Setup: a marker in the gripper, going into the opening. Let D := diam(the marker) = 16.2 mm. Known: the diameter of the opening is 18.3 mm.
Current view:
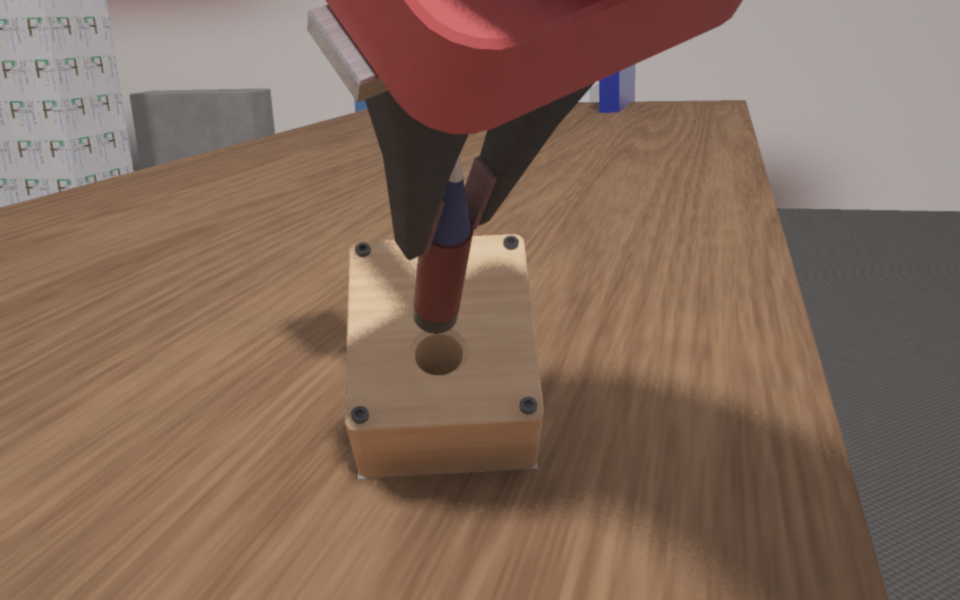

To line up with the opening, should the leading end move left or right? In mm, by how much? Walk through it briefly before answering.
Leading end at (435, 315), opening at (438, 351)
Gap along the axis ≈ 21.2 mm
Pushed straight in, it lands at (437, 346)
Its miss has a component of 1.0 px left
Scale that way ≈ 2.67 px/mm
Offset = 1.0 / 2.67 = 0.4 mm
Answer: Right, 0.4 mm
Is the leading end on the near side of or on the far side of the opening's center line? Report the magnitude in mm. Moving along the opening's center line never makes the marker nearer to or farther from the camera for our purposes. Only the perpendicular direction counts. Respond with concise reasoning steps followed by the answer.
Leading end at (435, 315), opening at (438, 351)
Gap along the axis ≈ 21.2 mm
Pushed straight in, it lands at (437, 346)
Its miss has a component of 5.2 px to the far side
Scale that way ≈ 2.28 px/mm
Offset = 5.2 / 2.28 = 2.3 mm
Answer: Far side, 2.3 mm
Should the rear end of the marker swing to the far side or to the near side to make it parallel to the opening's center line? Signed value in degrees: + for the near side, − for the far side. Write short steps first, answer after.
If it were straight, the marker would be seen about 34° from end-on
It's seen about 31° from end-on
Its rear end leans 34 - 31 = 3° to the near side, so its leading end points to the far side
Answer: -3
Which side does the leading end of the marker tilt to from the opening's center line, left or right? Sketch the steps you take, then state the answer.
Leading end at (435, 315)
50 mm back along its center line: (446, 232)
If it were straight, that would be at (428, 225)
The difference has a component of 17.4 px right
At about 3.25 px/mm, that's 17.4 / 3.25 = 5.4 mm
Its rear end leans asin(5.4 / 50) = 6° that way, so its leading end points left
Answer: Left
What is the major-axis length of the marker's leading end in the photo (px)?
40 px
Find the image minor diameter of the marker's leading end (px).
34 px
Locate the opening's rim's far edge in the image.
(437, 331)
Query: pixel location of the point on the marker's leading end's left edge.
(415, 315)
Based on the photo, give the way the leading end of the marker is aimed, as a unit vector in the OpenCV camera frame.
[-0.11, 0.53, 0.84]
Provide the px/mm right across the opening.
2.7
